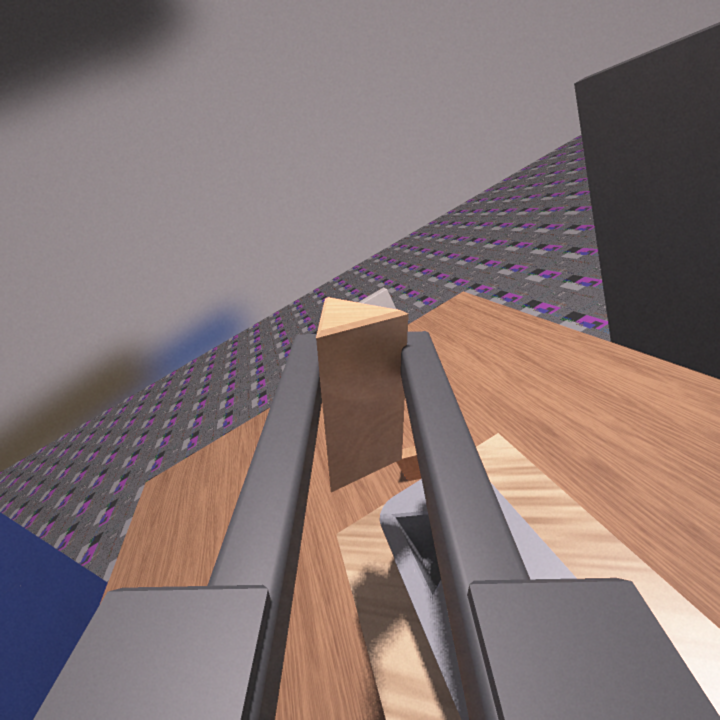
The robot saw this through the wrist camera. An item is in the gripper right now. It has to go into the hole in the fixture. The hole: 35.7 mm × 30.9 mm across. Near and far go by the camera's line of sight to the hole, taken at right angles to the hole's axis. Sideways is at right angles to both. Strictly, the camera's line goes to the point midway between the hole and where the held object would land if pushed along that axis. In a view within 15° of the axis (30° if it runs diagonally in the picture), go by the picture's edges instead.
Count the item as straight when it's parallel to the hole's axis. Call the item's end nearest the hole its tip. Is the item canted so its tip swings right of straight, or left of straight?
Left
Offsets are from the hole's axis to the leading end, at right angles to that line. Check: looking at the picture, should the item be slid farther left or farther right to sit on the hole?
Farther right
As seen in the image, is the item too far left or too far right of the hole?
Too far left
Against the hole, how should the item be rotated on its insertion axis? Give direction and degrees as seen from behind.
Anticlockwise 17°
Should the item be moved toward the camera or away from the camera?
toward the camera
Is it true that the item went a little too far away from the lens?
Yes
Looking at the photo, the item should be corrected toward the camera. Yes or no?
Yes
